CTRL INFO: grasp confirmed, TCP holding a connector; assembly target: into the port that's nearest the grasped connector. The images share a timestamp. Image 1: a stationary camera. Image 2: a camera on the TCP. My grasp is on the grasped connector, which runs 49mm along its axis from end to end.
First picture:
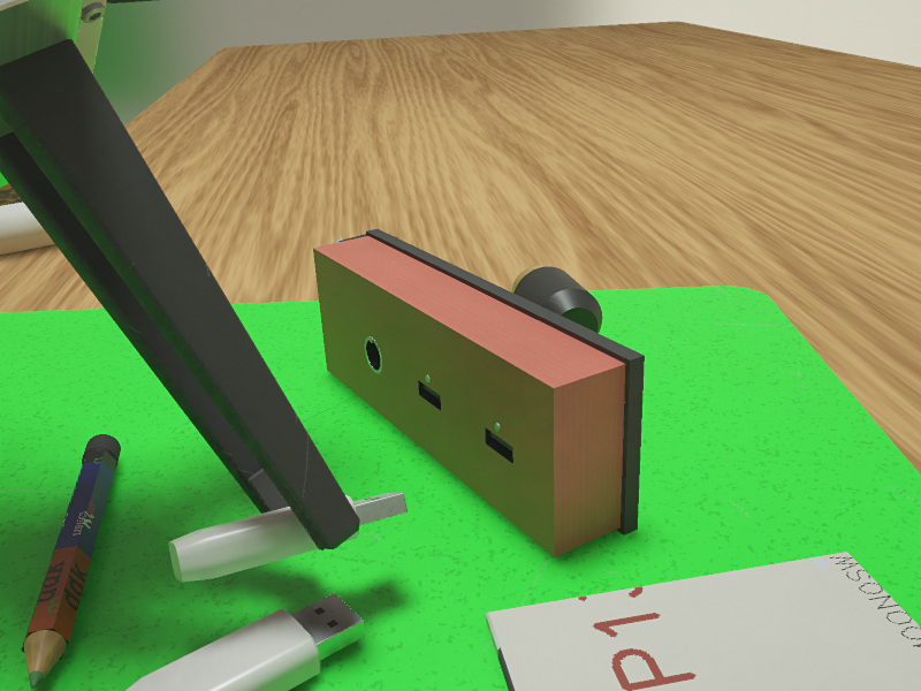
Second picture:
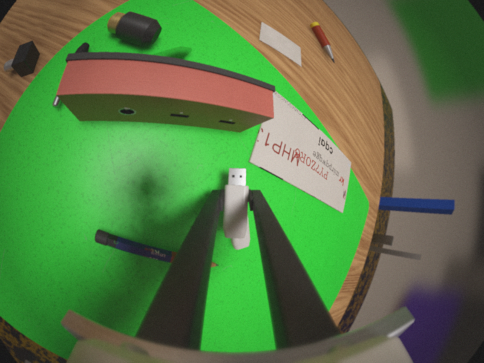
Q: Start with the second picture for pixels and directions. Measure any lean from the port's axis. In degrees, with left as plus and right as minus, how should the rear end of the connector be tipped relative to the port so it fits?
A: -3°

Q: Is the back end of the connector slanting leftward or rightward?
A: It slants leftward.

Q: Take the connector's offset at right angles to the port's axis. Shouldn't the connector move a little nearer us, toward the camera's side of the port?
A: Yes

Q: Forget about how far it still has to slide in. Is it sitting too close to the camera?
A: No

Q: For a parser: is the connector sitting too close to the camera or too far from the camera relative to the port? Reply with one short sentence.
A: It is too far from the camera.

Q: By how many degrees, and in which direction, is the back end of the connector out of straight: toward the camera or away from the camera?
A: 5°, toward the camera

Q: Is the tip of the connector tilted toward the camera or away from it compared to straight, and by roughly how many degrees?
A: Away from the camera, 5°

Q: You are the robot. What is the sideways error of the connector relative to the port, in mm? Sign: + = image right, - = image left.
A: +7.6 mm

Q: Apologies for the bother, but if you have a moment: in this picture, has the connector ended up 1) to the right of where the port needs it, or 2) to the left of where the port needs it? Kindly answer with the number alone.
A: 1

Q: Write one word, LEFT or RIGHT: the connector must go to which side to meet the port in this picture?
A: LEFT
